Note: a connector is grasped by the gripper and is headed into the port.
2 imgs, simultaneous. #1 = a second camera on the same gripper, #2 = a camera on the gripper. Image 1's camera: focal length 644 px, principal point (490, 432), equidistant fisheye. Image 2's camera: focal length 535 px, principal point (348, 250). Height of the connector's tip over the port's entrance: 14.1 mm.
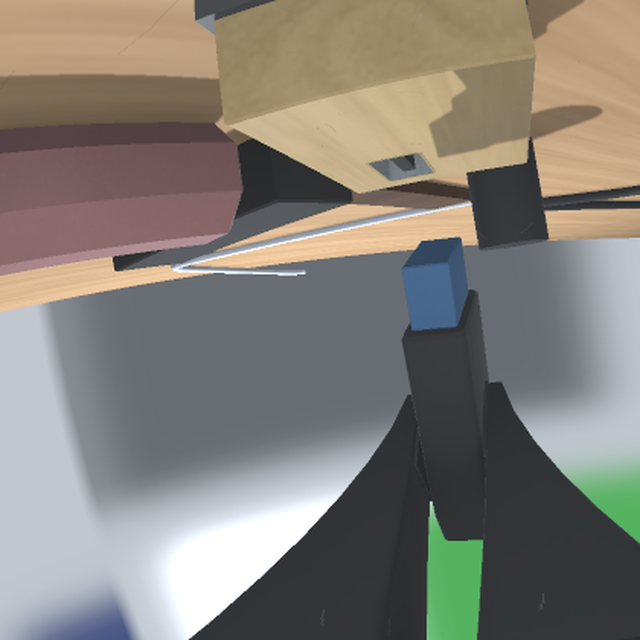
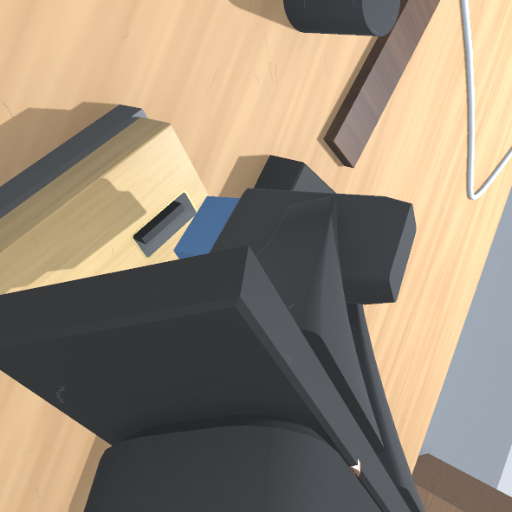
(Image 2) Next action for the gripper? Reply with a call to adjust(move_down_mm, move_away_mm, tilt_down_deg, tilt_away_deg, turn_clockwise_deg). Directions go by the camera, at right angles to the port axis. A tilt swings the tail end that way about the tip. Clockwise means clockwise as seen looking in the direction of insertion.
adjust(0.8, 2.5, 13, -12, 4)
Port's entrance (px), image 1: (403, 168)
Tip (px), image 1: (433, 250)
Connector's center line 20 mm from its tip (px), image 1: (450, 366)
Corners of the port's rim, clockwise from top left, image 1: (367, 163), (418, 152), (433, 172), (390, 181)
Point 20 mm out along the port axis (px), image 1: (423, 290)
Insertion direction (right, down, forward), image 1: [-0.16, -0.96, -0.22]
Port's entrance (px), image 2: (166, 224)
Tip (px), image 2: (196, 232)
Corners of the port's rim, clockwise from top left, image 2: (131, 236), (184, 191), (197, 213), (147, 258)
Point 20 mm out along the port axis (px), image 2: (219, 244)
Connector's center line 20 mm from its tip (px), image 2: (273, 239)
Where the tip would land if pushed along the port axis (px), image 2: (159, 218)
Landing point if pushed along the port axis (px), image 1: (418, 164)
